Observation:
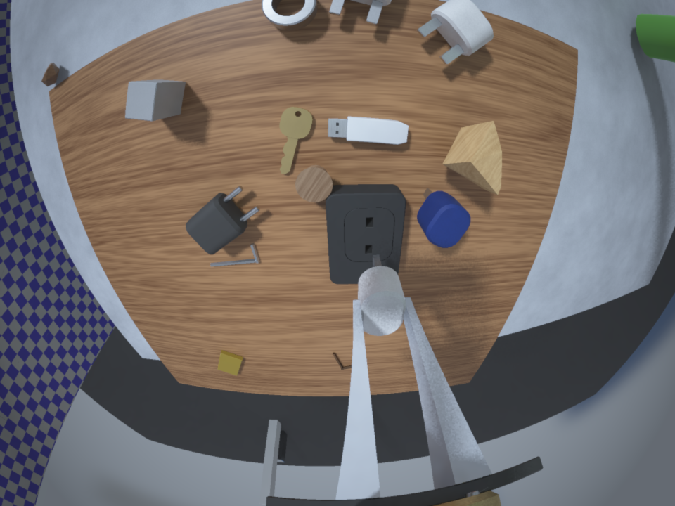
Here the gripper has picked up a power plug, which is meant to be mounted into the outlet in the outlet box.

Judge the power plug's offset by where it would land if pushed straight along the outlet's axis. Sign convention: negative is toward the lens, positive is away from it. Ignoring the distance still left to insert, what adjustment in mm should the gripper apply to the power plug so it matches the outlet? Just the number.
-14
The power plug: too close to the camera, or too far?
Too far
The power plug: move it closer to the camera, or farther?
Closer
